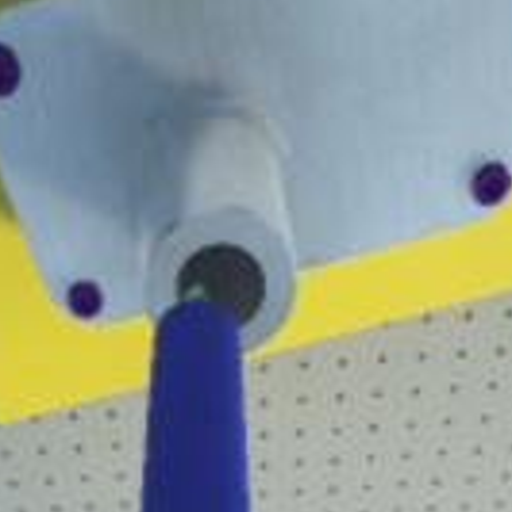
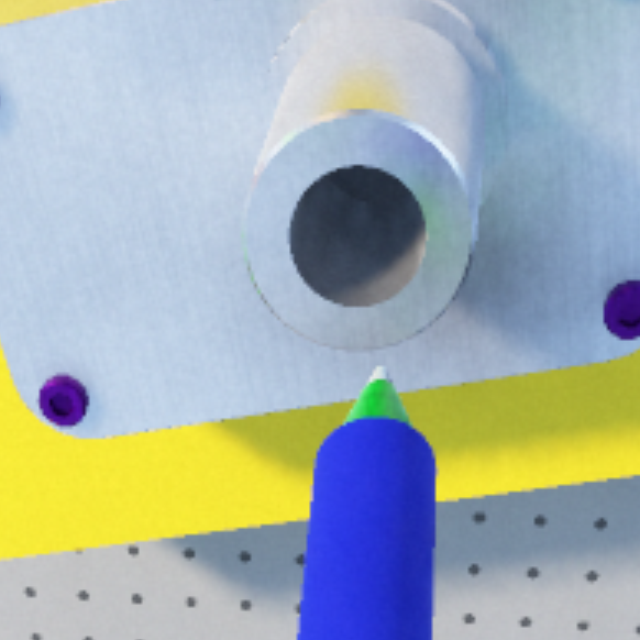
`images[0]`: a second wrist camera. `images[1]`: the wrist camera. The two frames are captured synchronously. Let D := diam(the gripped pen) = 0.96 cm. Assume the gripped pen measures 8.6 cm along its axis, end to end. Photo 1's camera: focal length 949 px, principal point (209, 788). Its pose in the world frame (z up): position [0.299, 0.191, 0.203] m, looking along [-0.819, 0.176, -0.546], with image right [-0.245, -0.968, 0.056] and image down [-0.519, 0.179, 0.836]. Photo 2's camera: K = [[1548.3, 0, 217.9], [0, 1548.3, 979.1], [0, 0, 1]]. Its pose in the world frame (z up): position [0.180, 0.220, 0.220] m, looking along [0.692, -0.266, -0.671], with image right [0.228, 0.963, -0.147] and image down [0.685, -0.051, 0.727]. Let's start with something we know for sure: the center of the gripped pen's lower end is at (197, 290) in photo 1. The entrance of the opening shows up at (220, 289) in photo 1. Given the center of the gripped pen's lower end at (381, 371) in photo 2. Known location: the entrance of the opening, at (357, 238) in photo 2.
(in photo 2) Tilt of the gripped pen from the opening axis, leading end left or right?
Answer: Left
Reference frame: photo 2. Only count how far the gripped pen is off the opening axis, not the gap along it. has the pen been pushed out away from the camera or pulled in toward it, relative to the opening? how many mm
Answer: pushed out away from the camera, 6 mm
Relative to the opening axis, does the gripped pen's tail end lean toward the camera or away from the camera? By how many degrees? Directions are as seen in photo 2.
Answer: 6° away
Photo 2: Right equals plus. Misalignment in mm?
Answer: 4 mm
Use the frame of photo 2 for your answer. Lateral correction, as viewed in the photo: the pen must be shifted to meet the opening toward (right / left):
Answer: Left
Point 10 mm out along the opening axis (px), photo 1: (225, 333)
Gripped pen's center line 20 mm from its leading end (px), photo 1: (196, 372)
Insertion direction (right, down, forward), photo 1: [-0.06, -0.84, 0.55]
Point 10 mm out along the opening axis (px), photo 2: (346, 287)
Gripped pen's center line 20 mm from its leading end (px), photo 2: (371, 520)
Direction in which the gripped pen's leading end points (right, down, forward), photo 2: [0.10, -0.80, 0.59]
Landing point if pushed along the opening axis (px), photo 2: (390, 313)
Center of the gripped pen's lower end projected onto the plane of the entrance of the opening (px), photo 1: (193, 241)
